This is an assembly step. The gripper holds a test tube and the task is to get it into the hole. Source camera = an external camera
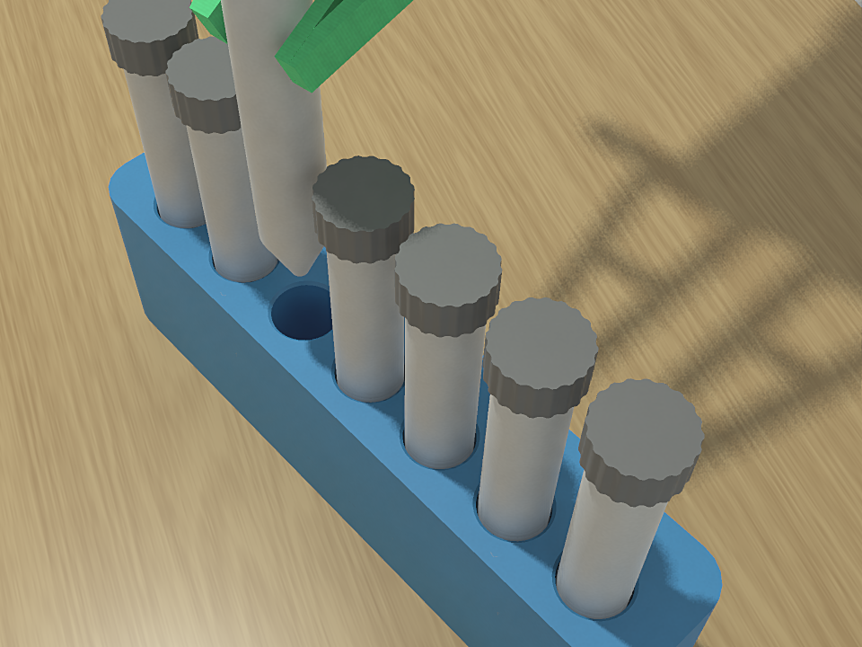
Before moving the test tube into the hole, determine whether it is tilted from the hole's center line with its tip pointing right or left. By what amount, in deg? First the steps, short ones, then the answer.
Tip at [300, 269]
50 mm back along its center line: [281, 113]
If it were straight, that would be at [282, 111]
The difference has a component of 1.7 px left
At about 5.08 px/mm, that's 1.7 / 5.08 = 0.3 mm
Its back end leans asin(0.3 / 50) = 0° that way
Final answer: 0°
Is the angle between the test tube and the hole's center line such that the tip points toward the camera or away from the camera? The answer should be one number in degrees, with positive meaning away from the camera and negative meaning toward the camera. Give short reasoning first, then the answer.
If it were straight, the test tube would be seen about 39° from end-on
It's seen about 39° from end-on
Its back end leans 39 - 39 = 0°
Final answer: 0
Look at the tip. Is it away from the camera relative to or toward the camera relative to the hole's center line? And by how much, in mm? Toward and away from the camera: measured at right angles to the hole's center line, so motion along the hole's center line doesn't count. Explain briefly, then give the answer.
Tip at [300, 269], hole at [305, 310]
Gap along the axis ≈ 20.8 mm
Pushed straight in, it lands at [306, 322]
Its miss has a component of 11.7 px toward the camera
Scale that way ≈ 3.24 px/mm
Offset = 11.7 / 3.24 = 3.6 mm
Final answer: toward, 3.6 mm
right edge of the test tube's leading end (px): [308, 268]
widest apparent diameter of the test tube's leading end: 18 px
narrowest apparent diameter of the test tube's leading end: 14 px
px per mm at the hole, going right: 4.0
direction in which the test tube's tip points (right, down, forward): [-0.01, 0.58, 0.81]
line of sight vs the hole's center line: 37°
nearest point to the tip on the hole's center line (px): [299, 257]
